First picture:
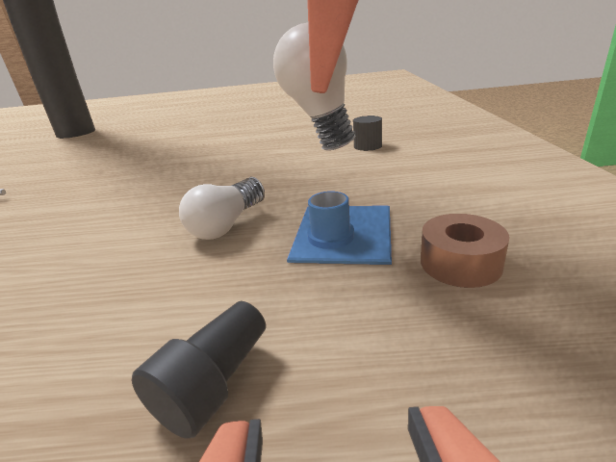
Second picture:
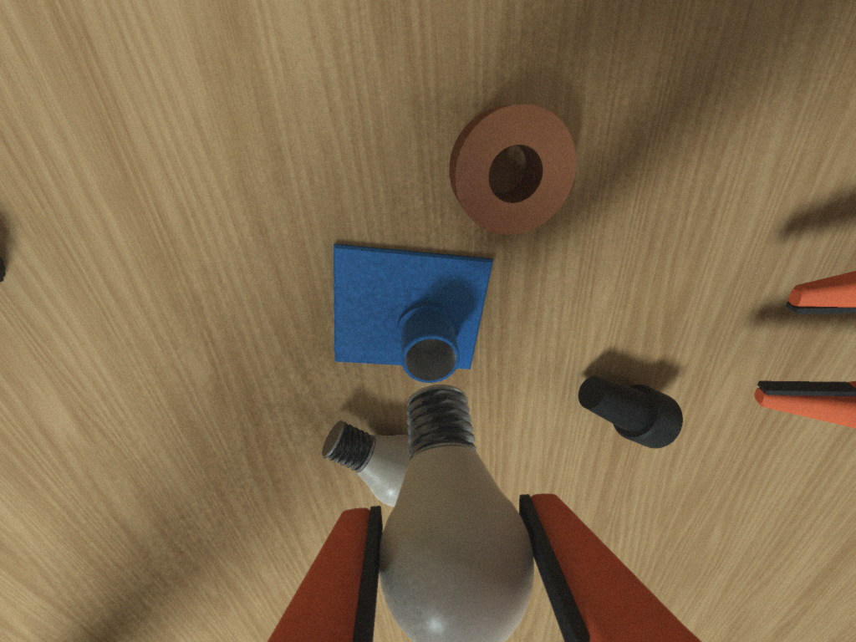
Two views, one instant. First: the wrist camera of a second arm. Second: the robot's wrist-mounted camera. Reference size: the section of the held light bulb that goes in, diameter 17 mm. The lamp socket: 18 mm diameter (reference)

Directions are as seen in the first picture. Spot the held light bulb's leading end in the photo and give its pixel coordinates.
(339, 142)
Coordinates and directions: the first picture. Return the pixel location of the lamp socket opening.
(328, 199)
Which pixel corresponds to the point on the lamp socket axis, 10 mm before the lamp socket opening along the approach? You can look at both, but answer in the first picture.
(326, 180)
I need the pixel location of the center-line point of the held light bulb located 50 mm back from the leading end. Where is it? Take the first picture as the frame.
(297, 30)
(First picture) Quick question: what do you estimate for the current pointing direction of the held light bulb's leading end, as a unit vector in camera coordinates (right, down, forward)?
[0.36, 0.80, 0.47]
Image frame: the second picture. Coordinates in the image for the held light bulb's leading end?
(436, 400)
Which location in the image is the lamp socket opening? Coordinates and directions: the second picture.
(430, 360)
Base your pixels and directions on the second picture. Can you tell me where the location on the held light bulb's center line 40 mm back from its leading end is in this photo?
(457, 577)
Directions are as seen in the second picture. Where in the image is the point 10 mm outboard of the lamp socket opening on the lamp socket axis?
(432, 378)
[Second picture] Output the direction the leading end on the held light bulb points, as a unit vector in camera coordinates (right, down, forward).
[-0.09, -0.71, 0.70]
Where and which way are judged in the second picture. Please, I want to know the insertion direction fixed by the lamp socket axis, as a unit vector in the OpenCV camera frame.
[-0.06, -0.49, 0.87]
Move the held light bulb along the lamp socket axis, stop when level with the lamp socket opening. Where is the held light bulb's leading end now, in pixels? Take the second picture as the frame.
(430, 343)
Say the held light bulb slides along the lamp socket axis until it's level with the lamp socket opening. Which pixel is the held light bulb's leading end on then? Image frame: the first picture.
(342, 198)
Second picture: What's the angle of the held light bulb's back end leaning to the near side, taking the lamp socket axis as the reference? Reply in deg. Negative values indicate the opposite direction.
-16
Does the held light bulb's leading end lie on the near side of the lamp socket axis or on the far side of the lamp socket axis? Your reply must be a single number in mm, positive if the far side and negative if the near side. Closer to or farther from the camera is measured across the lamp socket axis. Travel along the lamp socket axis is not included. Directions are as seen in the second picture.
-7.0
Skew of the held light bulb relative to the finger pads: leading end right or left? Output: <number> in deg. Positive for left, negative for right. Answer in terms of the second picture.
1
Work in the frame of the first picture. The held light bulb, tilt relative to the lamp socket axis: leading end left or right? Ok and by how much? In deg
right, 16 degrees
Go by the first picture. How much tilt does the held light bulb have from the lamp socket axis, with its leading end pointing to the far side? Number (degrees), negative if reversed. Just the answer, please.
2
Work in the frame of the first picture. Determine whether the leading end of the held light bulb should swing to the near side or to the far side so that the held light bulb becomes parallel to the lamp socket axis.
near side
